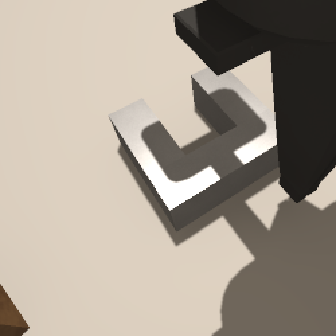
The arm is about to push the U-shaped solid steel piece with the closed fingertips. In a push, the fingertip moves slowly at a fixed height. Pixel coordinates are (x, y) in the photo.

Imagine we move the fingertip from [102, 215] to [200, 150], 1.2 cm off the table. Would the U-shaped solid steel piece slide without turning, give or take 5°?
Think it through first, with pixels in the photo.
In the photo, it goes mostly right.
The center of mass is at [204, 144].
The push's line passes through the center of mass.
Pushing right, through the center of mass, slides it with almost no turn.
Answer: Yes
